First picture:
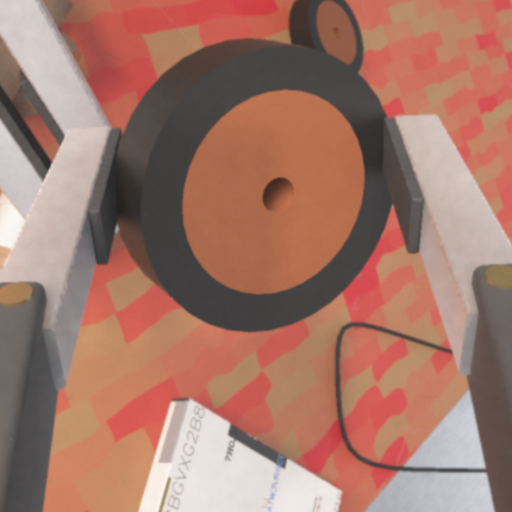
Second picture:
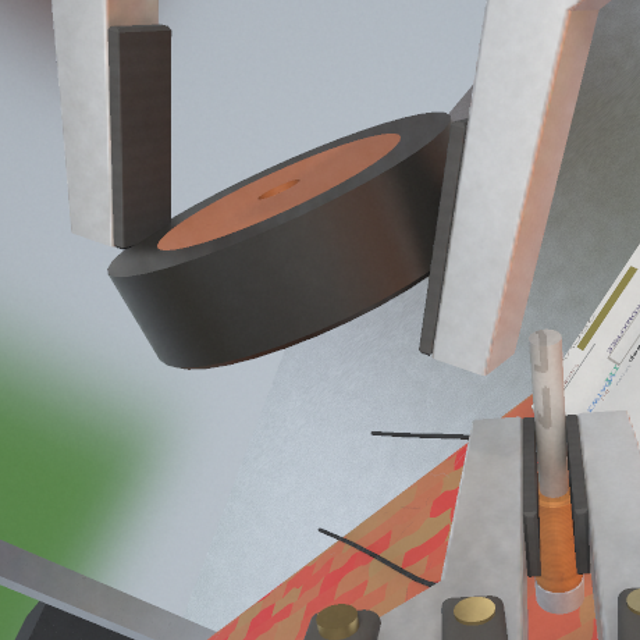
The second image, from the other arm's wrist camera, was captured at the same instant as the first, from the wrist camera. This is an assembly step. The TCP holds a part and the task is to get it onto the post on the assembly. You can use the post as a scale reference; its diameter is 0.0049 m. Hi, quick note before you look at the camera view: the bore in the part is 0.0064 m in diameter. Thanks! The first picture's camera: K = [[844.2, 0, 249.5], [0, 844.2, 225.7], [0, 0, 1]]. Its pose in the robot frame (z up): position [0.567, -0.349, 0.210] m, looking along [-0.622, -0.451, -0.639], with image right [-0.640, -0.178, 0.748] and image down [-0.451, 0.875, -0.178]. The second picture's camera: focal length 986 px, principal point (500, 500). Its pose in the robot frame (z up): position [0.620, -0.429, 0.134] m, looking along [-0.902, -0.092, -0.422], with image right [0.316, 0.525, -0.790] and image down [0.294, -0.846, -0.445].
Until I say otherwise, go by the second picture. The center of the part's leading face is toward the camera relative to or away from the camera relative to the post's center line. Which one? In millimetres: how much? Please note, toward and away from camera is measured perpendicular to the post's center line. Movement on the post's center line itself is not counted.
7.9 mm away

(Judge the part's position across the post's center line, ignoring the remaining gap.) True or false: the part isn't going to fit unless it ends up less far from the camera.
True

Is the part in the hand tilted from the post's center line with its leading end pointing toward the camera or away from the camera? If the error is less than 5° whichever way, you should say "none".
Toward

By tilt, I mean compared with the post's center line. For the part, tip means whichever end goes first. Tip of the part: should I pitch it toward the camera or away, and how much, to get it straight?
Away, 10°

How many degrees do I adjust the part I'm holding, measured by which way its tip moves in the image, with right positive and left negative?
-15°

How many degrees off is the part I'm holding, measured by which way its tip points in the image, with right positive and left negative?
15°

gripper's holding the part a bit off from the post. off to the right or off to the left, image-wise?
to the left

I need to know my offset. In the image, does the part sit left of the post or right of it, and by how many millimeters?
Left of it, 30.9 mm
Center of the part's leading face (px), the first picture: (241, 176)
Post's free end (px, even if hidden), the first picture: (82, 223)
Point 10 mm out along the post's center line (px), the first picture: (82, 240)
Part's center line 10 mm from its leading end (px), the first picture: (267, 189)
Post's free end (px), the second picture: (545, 337)
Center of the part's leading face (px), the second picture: (323, 280)
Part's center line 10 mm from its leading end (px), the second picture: (292, 216)
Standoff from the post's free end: 9.6 mm
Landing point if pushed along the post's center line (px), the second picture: (335, 338)
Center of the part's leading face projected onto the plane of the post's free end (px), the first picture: (232, 164)

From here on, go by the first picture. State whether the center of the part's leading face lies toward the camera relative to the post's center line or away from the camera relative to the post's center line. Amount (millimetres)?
3.9 mm toward
